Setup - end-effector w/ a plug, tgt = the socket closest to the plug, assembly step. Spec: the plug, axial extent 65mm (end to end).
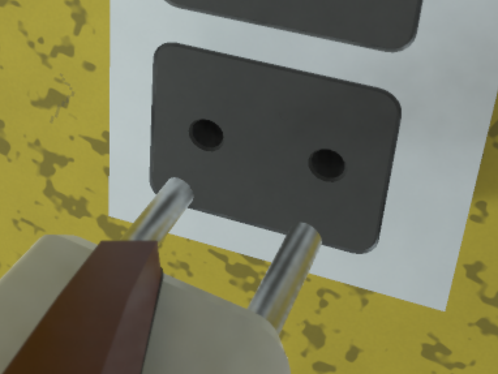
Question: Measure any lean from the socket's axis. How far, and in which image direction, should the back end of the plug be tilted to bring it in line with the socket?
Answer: 9° to the right

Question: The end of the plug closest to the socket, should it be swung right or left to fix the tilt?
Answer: It should be swung left.

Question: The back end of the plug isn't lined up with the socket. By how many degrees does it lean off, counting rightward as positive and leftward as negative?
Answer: -9°

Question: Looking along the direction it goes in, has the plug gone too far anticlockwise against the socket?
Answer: Yes

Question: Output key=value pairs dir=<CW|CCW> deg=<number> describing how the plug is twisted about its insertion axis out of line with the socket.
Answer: dir=CCW deg=6

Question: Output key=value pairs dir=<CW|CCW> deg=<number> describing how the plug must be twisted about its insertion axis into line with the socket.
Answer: dir=CW deg=6

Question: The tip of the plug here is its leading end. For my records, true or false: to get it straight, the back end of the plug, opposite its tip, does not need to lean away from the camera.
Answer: True

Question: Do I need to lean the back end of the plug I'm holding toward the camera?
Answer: Yes.

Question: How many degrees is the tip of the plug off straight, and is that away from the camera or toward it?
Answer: 6°, toward the camera
